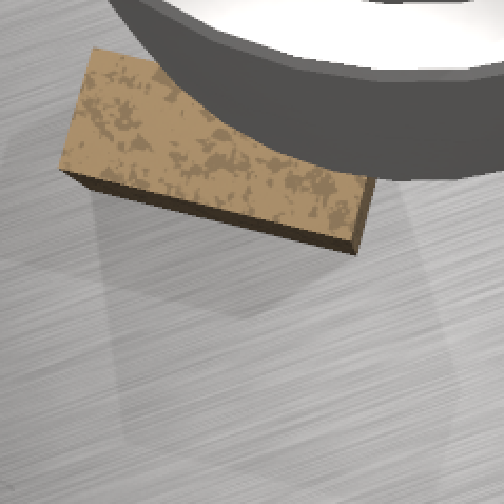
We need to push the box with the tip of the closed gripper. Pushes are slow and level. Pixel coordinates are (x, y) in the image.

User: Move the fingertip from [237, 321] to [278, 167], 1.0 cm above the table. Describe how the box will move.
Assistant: It slides, and turns counterclockwise by about 40° (seen from above).
